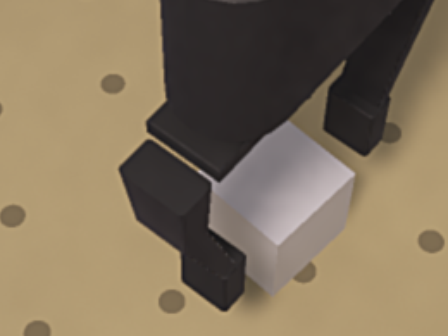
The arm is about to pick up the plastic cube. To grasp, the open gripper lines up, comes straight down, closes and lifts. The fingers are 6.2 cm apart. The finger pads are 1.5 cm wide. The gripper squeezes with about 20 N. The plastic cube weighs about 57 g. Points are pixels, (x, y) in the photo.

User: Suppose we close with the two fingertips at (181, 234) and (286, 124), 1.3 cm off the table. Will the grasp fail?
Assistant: No
